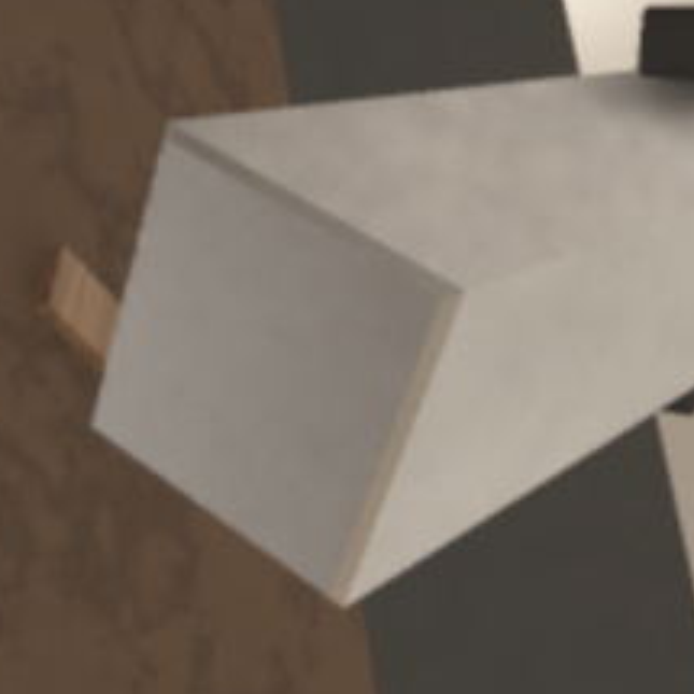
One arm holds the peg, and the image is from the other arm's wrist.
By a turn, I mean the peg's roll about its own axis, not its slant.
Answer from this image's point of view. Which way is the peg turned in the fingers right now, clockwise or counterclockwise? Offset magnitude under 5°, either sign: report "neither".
clockwise
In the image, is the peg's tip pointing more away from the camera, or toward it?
toward
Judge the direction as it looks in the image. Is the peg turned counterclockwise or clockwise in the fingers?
clockwise
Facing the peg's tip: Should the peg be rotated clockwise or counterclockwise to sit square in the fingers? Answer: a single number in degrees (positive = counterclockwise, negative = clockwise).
19
